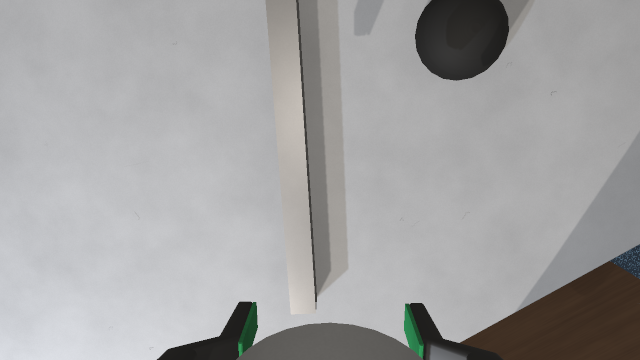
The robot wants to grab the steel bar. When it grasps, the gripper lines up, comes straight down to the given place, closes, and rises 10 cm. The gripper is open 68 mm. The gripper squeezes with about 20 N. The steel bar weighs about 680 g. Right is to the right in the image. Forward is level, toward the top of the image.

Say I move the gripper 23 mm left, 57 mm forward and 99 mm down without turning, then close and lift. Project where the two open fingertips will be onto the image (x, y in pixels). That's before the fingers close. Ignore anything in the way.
(247, 156) and (346, 156)

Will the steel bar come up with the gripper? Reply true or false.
true

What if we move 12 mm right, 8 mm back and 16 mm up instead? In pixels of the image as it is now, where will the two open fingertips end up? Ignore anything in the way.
(278, 353) and (438, 355)

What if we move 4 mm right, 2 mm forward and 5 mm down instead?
(267, 305) and (411, 306)

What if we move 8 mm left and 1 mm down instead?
(240, 313) and (386, 314)

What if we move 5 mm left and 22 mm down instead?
(255, 290) and (386, 291)
